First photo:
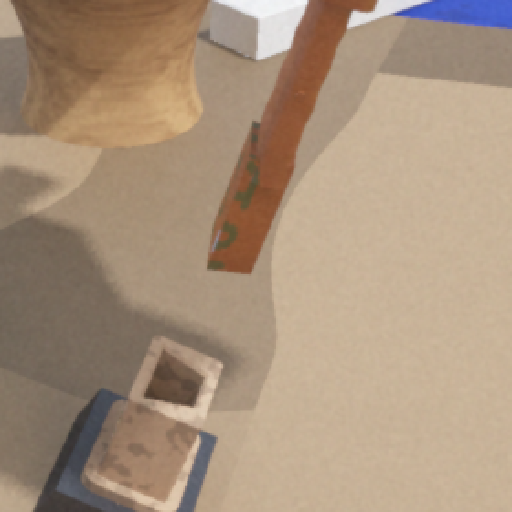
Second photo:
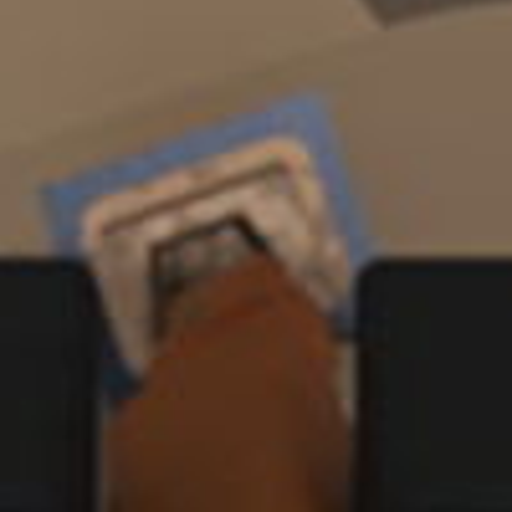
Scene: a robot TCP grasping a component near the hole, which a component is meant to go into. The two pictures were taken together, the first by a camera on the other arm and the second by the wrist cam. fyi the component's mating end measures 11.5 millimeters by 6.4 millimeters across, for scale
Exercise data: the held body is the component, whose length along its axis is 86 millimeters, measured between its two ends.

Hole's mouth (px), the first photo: (177, 380)
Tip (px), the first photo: (230, 254)
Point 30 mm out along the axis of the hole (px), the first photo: (246, 227)
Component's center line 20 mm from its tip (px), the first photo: (277, 136)
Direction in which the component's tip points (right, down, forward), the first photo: [-0.28, 0.77, 0.57]
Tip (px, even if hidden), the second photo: (240, 313)
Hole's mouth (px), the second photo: (211, 275)
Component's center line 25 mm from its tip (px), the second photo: (236, 384)
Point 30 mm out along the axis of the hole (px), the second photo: (201, 325)
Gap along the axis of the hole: 26 mm
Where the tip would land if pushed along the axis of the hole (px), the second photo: (243, 270)
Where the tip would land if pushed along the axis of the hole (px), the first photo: (170, 388)

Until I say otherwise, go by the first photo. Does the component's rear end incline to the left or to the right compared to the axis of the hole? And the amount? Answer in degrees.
2° left

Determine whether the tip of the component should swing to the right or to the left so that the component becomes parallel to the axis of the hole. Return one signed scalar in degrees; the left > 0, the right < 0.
2

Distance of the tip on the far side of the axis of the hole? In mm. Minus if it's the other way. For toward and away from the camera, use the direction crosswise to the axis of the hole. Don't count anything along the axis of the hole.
-3

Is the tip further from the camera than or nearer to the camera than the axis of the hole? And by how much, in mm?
3 mm nearer

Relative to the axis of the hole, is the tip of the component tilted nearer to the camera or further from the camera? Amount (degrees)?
0°

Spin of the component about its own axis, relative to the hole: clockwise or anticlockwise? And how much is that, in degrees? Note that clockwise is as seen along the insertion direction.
7° anticlockwise

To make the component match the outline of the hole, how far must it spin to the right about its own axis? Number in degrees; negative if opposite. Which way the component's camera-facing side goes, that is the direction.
-7
